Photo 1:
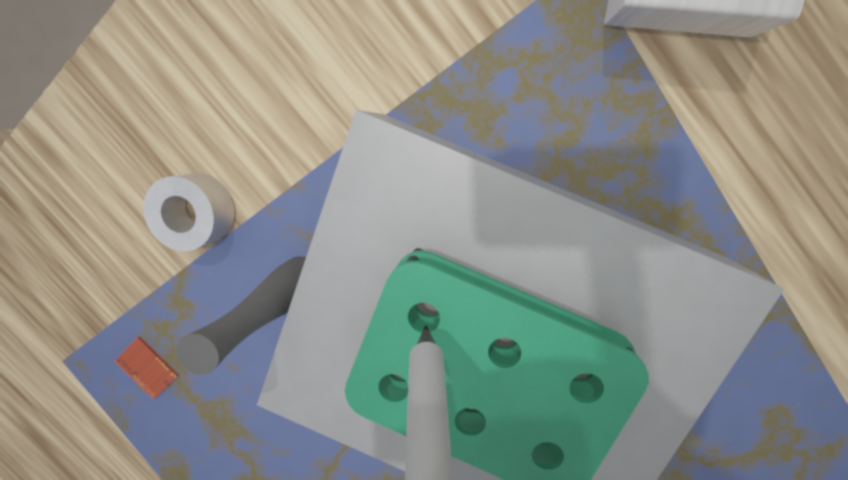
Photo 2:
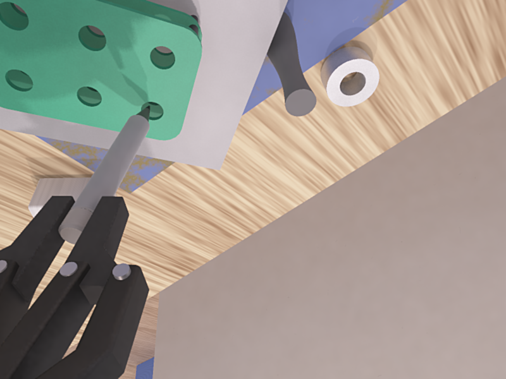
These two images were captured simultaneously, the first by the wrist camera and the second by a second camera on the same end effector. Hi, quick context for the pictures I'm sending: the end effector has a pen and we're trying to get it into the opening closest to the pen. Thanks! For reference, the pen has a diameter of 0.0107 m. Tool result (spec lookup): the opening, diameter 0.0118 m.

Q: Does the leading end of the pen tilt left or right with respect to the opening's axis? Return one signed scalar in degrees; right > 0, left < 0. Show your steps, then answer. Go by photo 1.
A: Leading end at (425, 326)
50 mm back along its center line: (427, 425)
If it were straight, that would be at (396, 406)
The difference has a component of 36.4 px right
At about 3.93 px/mm, that's 36.4 / 3.93 = 9.3 mm
Its back end leans asin(9.3 / 50) = 11° that way, so its leading end points left
Answer: -11
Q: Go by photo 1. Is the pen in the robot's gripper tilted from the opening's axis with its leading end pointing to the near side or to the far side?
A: Near side
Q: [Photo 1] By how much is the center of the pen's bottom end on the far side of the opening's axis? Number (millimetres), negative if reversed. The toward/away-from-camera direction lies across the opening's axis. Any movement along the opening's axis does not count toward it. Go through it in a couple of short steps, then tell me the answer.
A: Photo 1: leading end at (425, 326), opening at (423, 317)
Photo 2: leading end at (149, 106), opening at (152, 111)
Let g be the gap along the axis, d the offset away from photo 1's camera, and s the offset to the right in photo 1
s ≈ 1.8 mm
In photo 1 it looks 2.6 mm out along the axis: 0.41 g + 0.91 d - 0.01 s = 2.6
In photo 2 it looks -2.1 mm out along the axis: 0.57 g - 0.82 d = -2.1
Solving: g = 0.3 mm, d = 2.8 mm
Answer: 2.8
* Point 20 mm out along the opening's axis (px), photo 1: (414, 342)
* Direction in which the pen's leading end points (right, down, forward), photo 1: [-0.02, -0.35, 0.94]
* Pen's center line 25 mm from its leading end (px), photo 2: (134, 131)
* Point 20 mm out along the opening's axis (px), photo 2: (148, 134)
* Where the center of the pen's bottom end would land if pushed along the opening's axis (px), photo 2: (149, 106)
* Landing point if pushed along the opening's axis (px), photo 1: (426, 326)
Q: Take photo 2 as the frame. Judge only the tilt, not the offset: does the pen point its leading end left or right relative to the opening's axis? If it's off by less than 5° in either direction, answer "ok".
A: Right
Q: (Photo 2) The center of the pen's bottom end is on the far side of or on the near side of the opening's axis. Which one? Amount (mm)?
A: 2.8 mm to the near side
